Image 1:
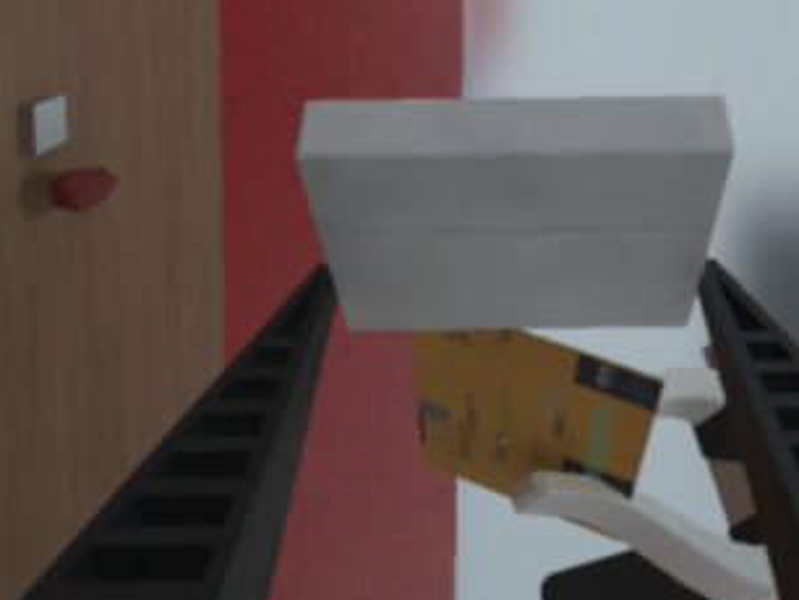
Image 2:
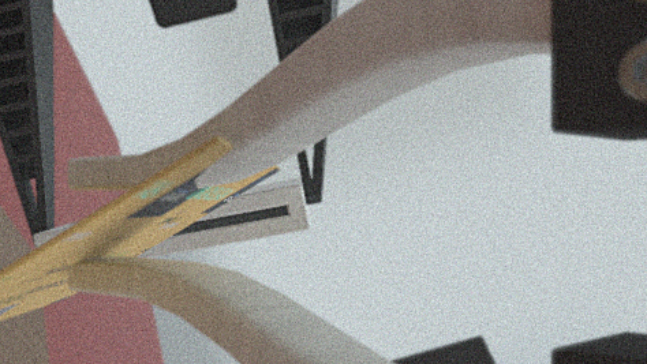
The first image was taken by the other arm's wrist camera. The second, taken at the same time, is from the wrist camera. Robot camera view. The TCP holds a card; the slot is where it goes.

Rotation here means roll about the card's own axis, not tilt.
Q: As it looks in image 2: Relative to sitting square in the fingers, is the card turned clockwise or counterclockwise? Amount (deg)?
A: Counterclockwise, 31°
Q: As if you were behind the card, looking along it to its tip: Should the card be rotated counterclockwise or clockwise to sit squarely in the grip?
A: Clockwise
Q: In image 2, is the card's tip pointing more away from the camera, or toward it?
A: Away
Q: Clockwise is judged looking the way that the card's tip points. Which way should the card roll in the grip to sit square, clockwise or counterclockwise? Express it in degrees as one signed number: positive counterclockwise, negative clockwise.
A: -31
